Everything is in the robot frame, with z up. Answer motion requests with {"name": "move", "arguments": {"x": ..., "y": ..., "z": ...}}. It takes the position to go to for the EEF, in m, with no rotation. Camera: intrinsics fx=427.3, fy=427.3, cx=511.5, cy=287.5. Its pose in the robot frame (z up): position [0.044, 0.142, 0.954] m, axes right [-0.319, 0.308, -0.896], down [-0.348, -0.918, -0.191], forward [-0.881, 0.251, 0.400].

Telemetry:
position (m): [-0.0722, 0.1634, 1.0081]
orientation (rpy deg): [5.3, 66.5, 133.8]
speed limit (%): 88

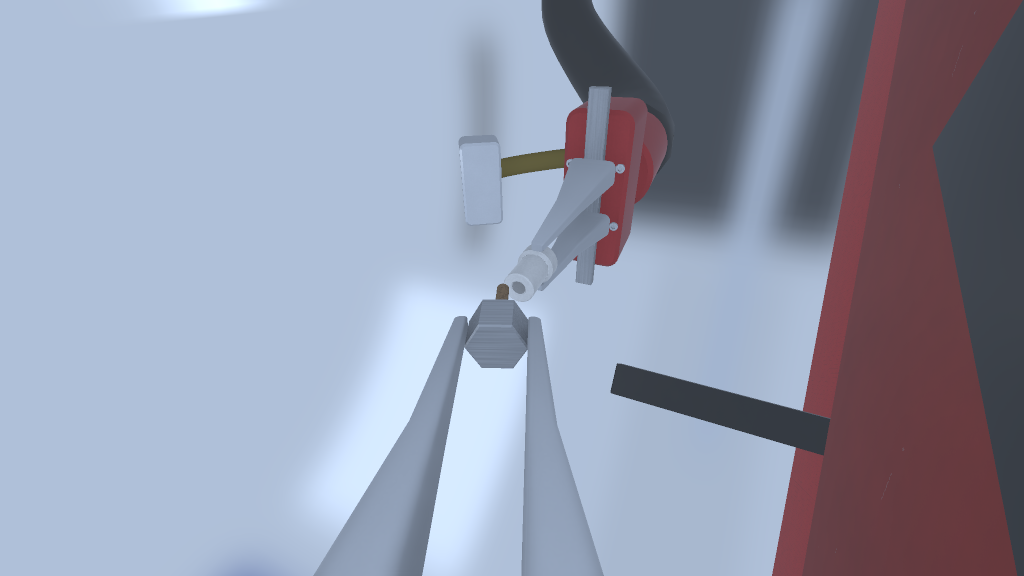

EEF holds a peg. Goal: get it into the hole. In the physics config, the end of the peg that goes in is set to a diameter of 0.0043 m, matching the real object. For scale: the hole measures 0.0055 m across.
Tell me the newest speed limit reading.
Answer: 88%

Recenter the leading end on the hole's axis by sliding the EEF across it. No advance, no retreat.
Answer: {"name": "move", "arguments": {"x": -0.0781, "y": 0.1587, "z": 1.0082}}
